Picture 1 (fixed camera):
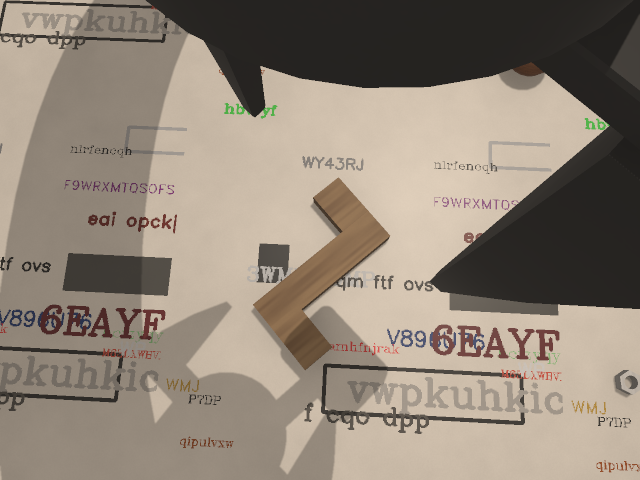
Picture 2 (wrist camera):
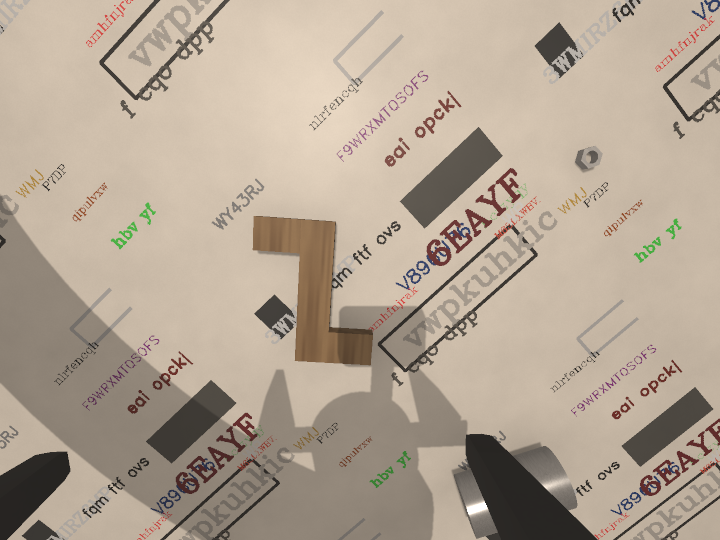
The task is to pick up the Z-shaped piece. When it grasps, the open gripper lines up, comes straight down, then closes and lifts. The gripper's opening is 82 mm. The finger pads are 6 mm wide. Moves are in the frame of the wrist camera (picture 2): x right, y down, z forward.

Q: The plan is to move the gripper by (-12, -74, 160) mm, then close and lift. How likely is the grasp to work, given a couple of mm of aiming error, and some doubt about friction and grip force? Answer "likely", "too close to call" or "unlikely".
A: unlikely
